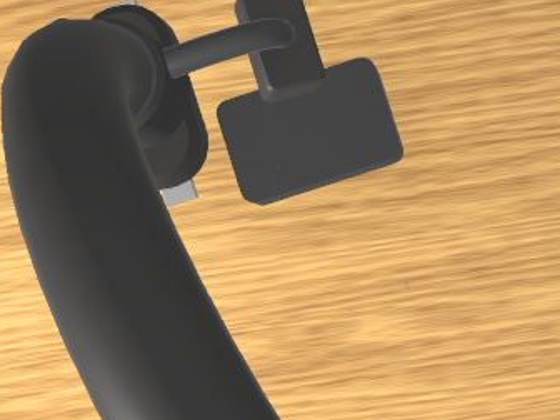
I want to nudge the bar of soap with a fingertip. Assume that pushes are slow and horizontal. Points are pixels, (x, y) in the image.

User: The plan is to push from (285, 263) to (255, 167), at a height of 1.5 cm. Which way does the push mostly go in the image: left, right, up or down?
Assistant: up

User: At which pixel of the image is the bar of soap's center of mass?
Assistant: (311, 132)

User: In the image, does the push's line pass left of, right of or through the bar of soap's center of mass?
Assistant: Left of it

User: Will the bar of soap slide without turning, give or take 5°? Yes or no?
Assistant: No
